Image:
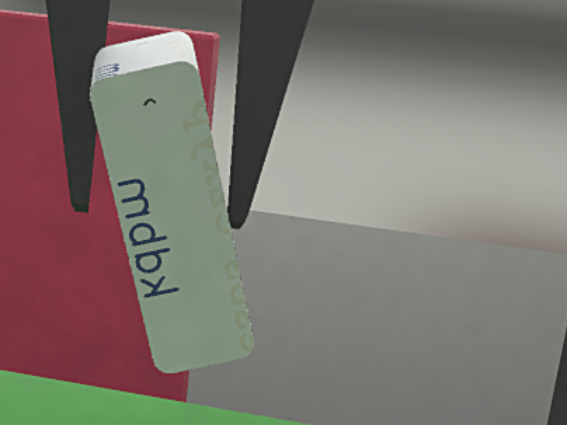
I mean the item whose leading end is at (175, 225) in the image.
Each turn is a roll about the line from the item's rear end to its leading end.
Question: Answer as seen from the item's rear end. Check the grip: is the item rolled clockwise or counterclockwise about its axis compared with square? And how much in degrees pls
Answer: 19.1° clockwise
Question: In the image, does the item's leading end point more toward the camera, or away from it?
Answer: toward
